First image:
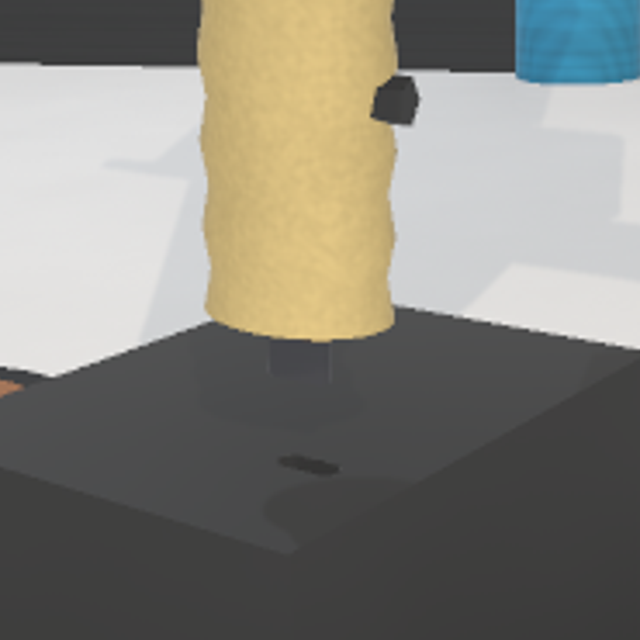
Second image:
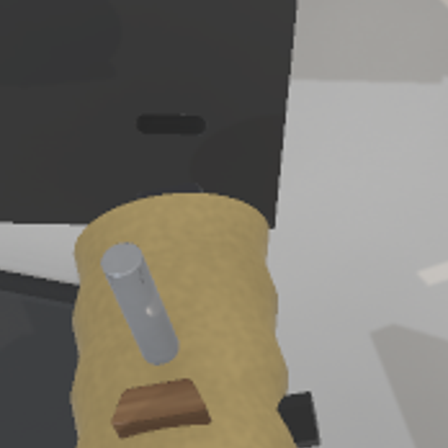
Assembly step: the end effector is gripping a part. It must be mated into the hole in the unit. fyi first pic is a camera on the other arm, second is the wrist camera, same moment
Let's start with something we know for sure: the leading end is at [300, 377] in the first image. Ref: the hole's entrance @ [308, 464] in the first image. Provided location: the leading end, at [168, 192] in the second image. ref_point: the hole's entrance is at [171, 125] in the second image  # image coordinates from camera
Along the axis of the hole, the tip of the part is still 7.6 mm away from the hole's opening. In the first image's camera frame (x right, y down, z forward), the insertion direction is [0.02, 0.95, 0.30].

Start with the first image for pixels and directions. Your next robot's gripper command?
Swing the part's rear end 3 deg left and 3 deg to the far side, pivoting on its leading end. Roll it 13 deg clockwise, as seen from its rear end. Then guide it straight in.
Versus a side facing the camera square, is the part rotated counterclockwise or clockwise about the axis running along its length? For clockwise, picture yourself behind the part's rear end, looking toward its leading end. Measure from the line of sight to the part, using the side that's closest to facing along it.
Clockwise
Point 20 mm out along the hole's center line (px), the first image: [291, 225]
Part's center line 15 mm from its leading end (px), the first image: [298, 195]
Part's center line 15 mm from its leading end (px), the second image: [177, 343]
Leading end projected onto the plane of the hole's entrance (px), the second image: [171, 128]
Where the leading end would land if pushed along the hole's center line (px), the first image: [306, 466]
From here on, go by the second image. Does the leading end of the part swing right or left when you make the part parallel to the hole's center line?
Right
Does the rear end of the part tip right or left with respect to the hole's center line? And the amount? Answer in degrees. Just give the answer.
Right, 4 deg
